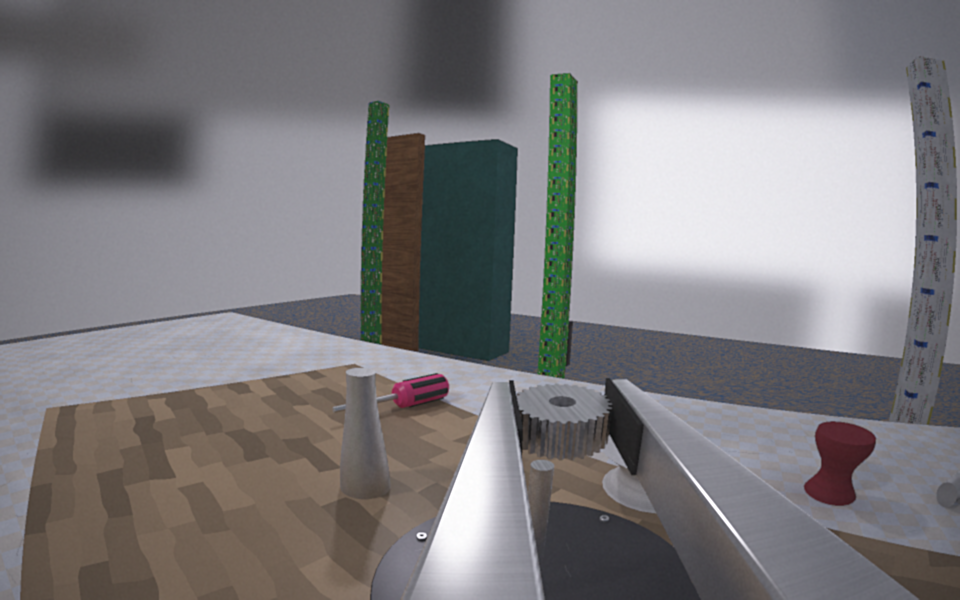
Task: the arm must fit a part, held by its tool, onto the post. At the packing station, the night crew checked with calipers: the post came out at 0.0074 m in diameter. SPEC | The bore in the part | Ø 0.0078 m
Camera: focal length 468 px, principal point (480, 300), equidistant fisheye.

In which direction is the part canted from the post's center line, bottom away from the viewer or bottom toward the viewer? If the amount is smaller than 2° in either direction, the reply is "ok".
away

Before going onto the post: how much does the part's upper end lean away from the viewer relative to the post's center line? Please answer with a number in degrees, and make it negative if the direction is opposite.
-4

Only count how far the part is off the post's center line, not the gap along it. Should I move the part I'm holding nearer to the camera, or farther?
I should move it farther.

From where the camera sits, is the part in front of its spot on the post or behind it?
in front
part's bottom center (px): (560, 436)
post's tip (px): (542, 465)
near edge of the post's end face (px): (541, 470)
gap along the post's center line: 13 mm
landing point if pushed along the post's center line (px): (555, 474)
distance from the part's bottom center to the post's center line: 7 mm
